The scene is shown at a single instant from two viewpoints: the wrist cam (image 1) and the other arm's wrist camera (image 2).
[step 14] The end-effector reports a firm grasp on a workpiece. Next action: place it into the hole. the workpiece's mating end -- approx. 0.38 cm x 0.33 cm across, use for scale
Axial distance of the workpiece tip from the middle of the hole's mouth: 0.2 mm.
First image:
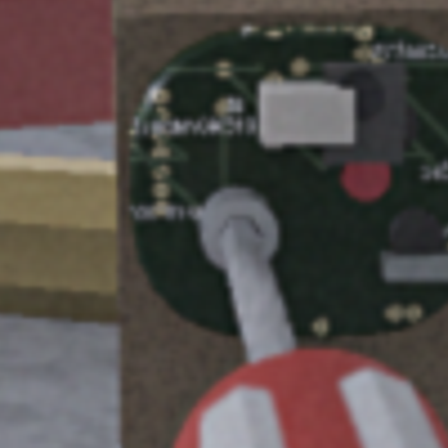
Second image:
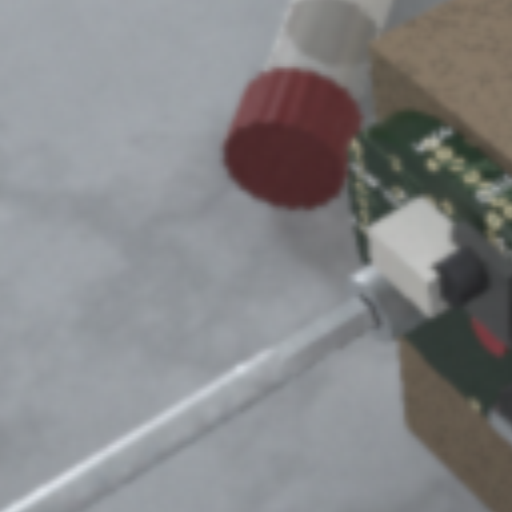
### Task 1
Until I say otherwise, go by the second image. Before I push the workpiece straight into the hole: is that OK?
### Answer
Yes. It's lined up and straight, so push it straight in.
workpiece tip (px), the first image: (239, 235)
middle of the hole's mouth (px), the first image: (240, 235)
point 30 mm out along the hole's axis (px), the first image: (264, 314)
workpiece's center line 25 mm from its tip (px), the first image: (257, 300)
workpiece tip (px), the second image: (366, 311)
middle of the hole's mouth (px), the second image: (368, 311)
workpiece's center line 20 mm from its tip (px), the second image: (186, 422)
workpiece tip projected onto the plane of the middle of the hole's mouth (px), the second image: (367, 310)
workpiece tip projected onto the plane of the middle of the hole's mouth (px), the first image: (239, 235)
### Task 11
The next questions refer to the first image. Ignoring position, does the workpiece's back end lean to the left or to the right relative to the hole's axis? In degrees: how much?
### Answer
0.2° left
